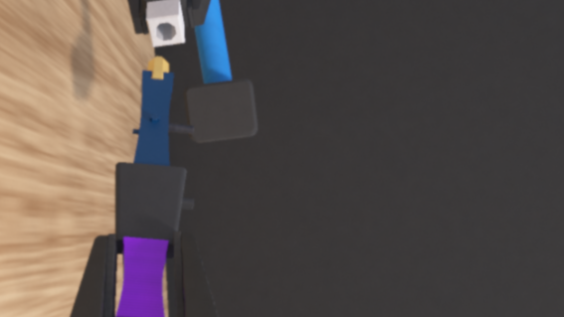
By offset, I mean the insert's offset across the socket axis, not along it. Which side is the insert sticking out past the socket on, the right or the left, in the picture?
left
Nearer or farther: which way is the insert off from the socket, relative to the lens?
Farther
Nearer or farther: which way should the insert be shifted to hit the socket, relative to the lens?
Nearer
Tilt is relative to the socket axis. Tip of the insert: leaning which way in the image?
Right
